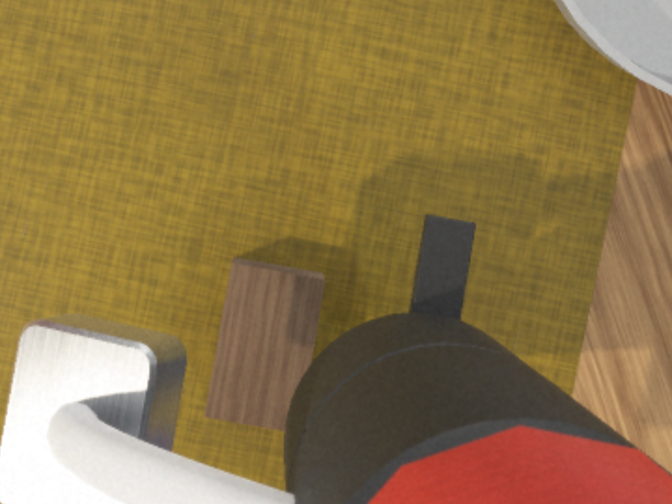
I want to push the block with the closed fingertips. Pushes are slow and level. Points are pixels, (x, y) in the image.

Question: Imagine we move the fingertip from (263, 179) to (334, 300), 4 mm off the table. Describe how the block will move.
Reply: It slides, and turns clockwise by about 30° (seen from above).
